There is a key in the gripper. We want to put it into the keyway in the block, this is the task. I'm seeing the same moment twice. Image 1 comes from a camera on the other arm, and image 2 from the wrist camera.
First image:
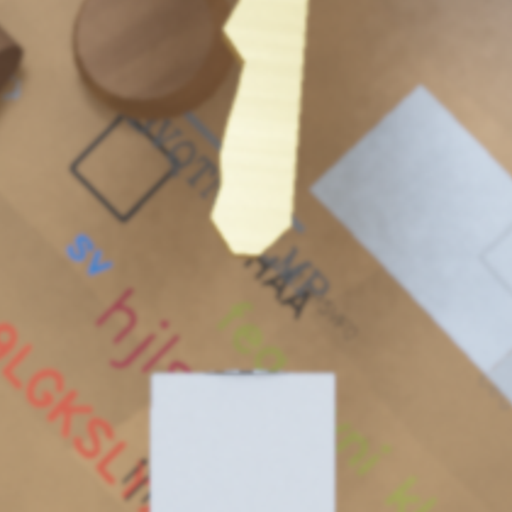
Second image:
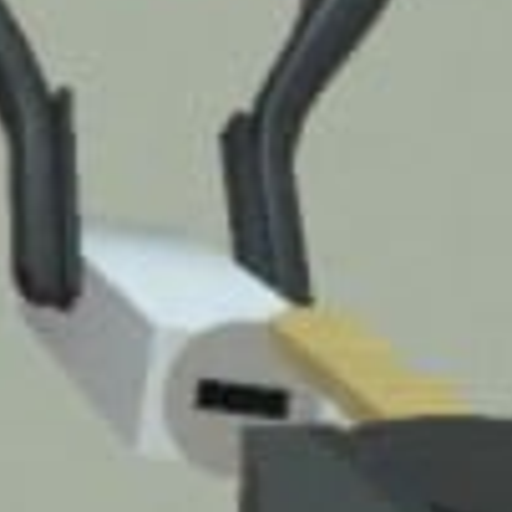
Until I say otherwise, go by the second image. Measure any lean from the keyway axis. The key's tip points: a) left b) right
b

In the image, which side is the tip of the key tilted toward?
Right

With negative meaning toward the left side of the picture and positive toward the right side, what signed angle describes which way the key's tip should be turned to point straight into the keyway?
-3.8°

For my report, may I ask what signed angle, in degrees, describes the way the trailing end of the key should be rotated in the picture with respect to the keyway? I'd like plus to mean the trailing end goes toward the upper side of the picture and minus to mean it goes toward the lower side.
-1.8°

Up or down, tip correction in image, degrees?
Up 1.8°

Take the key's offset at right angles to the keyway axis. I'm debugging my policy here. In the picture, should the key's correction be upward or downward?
Downward

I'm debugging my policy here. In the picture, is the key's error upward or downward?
Upward

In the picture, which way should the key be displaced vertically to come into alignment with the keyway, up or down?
Down

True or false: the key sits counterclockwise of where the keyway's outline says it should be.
True.

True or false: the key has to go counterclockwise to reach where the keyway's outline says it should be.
False.

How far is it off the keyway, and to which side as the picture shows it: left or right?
1 mm to the right

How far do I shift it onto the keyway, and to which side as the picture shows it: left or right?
1 mm to the left

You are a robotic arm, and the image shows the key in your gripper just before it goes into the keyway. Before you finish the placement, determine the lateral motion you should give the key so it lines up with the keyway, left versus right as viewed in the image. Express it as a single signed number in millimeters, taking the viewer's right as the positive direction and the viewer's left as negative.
-1 mm
